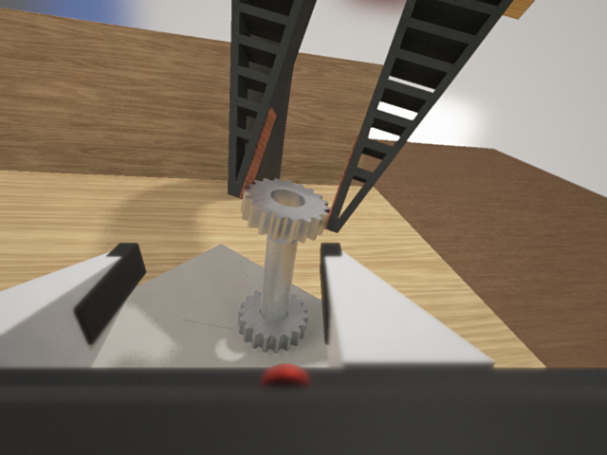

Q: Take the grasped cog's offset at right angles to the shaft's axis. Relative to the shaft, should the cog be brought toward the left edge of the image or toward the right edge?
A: It should be brought toward the right edge.
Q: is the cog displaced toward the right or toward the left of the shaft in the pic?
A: toward the left
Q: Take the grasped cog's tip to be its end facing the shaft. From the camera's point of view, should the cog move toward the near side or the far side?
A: Toward the far side.
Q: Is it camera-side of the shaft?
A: Yes.
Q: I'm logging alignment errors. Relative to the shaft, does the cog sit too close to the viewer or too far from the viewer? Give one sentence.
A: It sits too close to the viewer.
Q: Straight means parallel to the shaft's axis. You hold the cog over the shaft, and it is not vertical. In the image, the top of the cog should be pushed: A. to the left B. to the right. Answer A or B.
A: A
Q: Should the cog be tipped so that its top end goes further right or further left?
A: left
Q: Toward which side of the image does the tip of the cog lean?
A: Left
